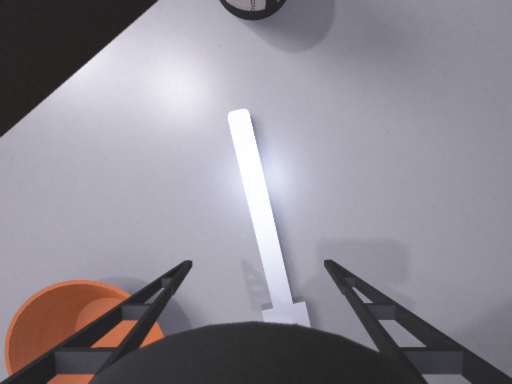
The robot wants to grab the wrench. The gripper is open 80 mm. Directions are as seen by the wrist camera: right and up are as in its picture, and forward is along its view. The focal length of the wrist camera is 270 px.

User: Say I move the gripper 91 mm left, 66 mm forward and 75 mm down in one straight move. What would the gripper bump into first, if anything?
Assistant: Nothing
